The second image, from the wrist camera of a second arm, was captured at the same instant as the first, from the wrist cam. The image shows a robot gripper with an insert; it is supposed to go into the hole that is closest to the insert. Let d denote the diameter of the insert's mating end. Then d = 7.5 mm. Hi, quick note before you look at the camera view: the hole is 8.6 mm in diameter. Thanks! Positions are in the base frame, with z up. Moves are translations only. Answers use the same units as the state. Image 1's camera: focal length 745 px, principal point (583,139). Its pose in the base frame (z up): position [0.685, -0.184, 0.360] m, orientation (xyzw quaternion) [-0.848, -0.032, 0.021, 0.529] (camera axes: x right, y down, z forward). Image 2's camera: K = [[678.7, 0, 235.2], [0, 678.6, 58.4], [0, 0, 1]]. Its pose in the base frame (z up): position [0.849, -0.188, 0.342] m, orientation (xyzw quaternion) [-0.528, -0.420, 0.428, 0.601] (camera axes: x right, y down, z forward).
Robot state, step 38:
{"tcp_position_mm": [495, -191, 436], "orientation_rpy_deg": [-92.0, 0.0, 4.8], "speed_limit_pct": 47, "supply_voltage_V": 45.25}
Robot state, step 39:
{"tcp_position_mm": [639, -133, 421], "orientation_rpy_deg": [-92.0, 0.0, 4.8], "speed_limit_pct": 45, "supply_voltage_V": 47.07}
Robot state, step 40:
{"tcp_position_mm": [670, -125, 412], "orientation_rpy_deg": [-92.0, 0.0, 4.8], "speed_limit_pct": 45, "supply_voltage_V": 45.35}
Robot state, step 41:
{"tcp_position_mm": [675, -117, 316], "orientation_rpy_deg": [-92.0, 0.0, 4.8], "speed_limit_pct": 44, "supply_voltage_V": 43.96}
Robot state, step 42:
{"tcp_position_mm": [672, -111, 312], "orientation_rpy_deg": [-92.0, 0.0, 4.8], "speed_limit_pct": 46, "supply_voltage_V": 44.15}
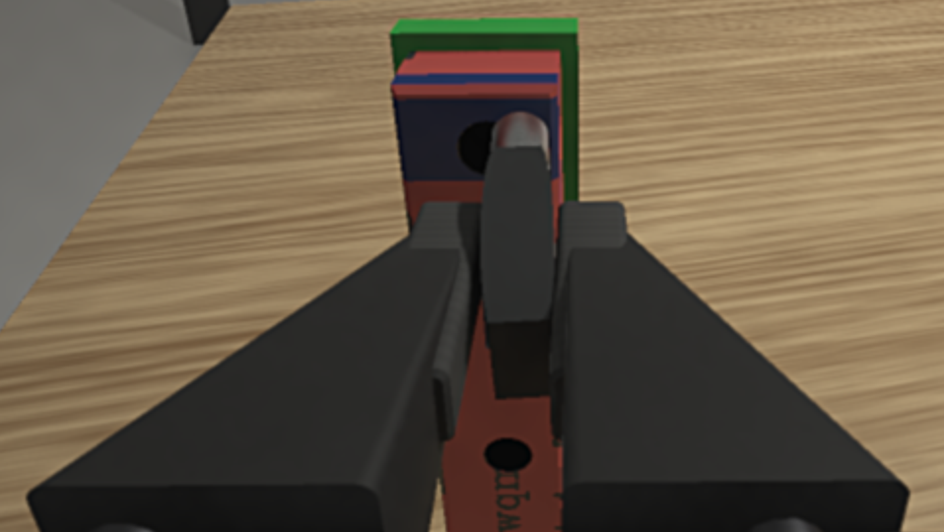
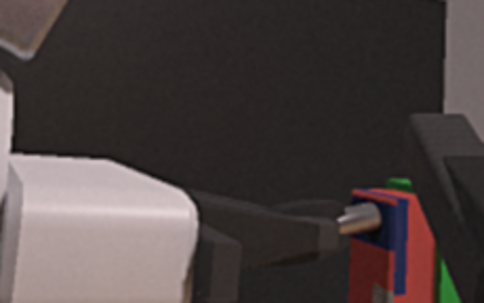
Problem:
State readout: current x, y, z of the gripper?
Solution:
[672, -111, 312]
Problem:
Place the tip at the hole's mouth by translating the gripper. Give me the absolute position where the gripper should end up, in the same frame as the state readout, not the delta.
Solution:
[667, -108, 308]
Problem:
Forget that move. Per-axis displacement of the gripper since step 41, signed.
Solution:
[-3, 6, -4]
